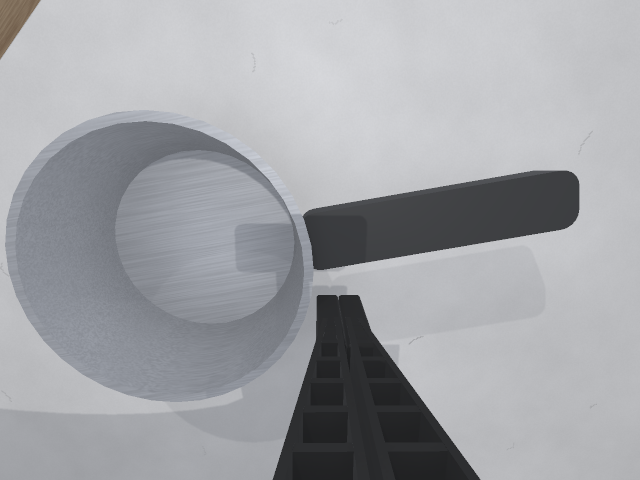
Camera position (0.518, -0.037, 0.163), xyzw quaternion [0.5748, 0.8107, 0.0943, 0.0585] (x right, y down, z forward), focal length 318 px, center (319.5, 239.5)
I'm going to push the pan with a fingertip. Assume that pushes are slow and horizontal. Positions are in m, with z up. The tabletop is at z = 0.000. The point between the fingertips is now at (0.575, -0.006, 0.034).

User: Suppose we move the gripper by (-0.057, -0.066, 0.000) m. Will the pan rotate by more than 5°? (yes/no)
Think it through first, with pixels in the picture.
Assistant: The push goes from (337, 316) to (228, 134).
In the picture, it goes mostly up.
The center of mass is at (210, 247). Projected to the push's height, it's at (199, 255).
The push's line passes right of the center of mass.
Pushing up, right of the center of mass, turns it counterclockwise.
Answer: yes

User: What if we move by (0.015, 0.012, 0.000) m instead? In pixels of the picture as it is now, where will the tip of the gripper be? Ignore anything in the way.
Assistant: (350, 352)

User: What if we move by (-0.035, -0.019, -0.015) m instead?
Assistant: (322, 221)
